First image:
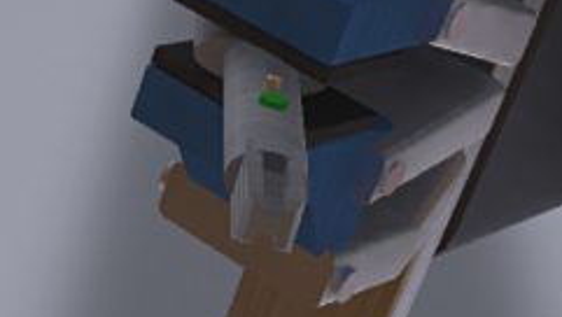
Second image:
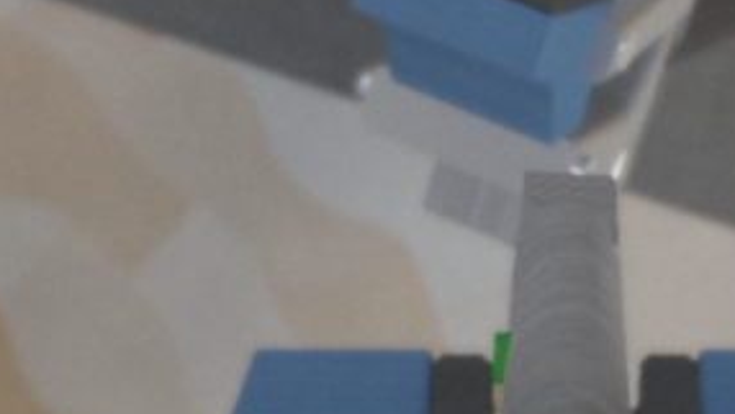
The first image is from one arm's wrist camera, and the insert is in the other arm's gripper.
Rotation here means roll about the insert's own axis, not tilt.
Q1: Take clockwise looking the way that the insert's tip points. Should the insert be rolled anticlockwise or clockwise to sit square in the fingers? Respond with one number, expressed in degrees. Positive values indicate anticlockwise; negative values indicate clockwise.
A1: 4
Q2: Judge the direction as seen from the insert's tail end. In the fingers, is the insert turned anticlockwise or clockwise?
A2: clockwise
